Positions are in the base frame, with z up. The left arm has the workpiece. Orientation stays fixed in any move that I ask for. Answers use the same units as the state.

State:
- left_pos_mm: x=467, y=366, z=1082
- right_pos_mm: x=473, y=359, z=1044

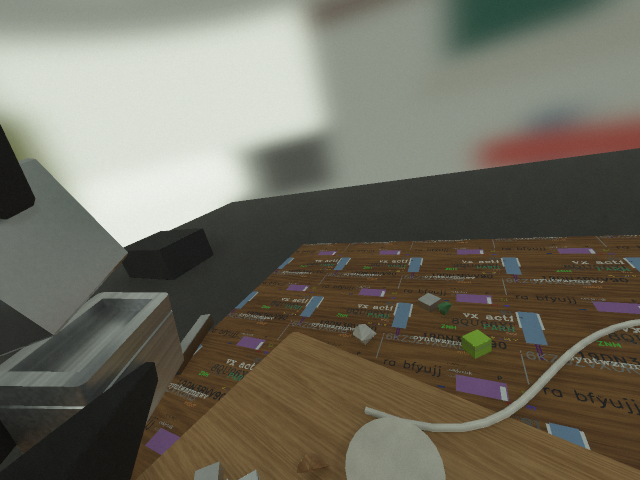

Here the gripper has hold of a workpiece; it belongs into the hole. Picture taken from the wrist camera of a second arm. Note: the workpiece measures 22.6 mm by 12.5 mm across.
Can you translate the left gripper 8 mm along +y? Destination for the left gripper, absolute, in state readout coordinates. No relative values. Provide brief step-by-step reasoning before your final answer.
Now at x=467, y=366, z=1082
Move by x=0, y=8, z=0
x: 467 + 0 = 467
y: 366 + 8 = 374
z: 1082 + 0 = 1082
So: x=467, y=374, z=1082
